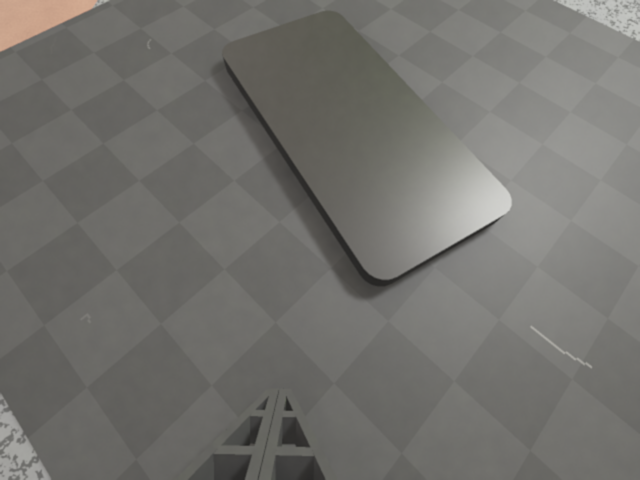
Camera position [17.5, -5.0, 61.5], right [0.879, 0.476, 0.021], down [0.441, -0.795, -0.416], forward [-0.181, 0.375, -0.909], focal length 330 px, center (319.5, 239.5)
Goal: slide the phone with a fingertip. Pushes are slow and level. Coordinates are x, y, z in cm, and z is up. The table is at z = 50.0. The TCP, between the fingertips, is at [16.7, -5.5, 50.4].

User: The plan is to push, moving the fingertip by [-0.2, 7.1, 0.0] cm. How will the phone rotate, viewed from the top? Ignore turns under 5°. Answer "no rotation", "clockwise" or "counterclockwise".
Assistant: counterclockwise

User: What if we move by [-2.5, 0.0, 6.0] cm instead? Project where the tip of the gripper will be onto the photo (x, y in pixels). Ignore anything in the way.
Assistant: [103, 315]

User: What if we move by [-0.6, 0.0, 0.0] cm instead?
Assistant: [263, 386]

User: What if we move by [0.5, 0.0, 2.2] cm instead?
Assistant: [287, 407]
